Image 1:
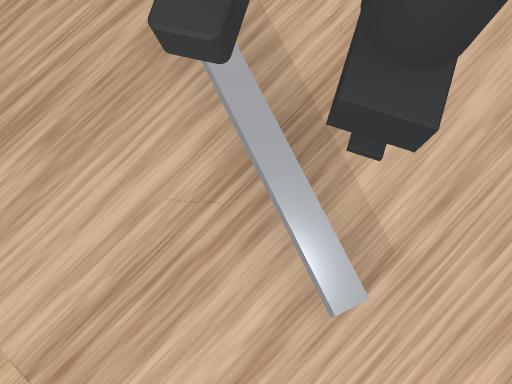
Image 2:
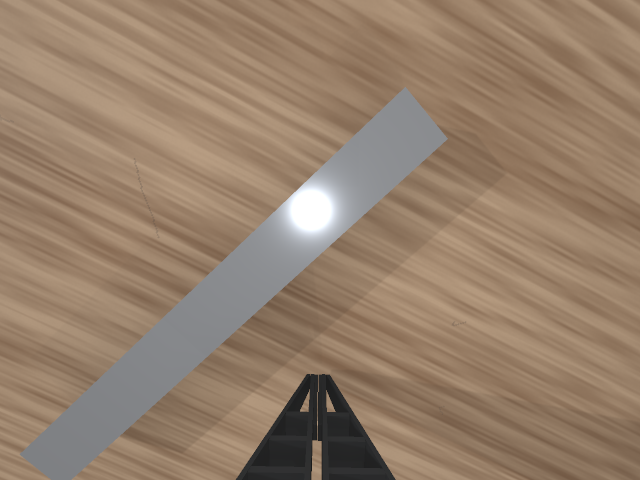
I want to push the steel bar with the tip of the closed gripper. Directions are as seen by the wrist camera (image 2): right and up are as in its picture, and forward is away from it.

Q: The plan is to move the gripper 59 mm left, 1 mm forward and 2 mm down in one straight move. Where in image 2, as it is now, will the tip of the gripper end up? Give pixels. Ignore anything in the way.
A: [174, 385]

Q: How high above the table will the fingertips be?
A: 7 mm

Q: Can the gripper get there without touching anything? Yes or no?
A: No

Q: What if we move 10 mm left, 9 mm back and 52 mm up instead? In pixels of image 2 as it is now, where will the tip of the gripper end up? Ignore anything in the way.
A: [291, 256]
